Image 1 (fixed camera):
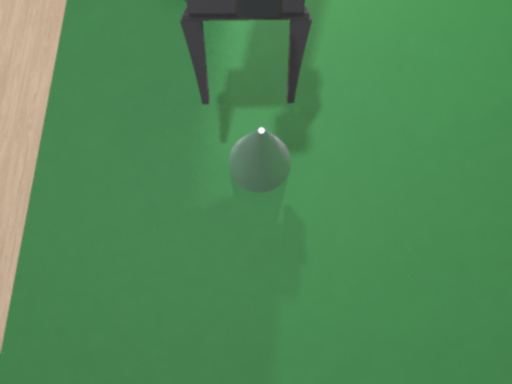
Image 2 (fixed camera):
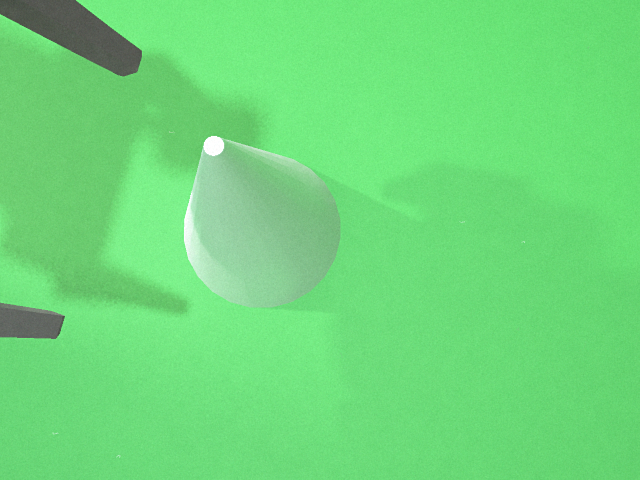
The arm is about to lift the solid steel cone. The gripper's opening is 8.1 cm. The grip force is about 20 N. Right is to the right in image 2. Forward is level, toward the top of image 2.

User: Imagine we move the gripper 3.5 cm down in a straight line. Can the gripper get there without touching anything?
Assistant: Yes
